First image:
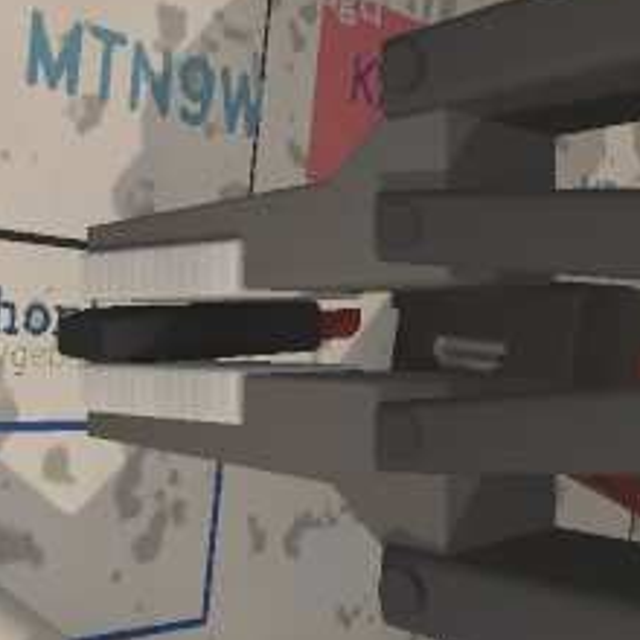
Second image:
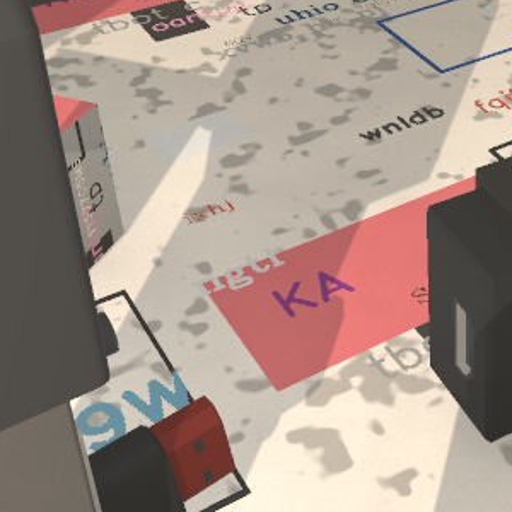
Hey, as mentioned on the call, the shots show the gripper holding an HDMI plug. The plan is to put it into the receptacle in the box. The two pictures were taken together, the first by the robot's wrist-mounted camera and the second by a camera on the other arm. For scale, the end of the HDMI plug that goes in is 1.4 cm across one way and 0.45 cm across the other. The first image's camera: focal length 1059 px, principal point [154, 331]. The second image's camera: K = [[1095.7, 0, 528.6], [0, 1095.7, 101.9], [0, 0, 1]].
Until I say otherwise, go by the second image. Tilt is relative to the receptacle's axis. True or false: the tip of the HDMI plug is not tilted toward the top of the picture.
False
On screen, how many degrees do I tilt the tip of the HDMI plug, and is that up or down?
9.1°, down
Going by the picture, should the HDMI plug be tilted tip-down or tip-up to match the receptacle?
tip-down
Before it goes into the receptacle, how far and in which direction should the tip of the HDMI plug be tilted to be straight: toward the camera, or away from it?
3.9° toward the camera
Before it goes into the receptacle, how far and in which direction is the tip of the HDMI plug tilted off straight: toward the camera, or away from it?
3.9° away from the camera
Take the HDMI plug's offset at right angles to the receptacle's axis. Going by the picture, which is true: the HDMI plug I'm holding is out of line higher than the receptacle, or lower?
higher
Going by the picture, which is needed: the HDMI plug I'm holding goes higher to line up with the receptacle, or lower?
lower
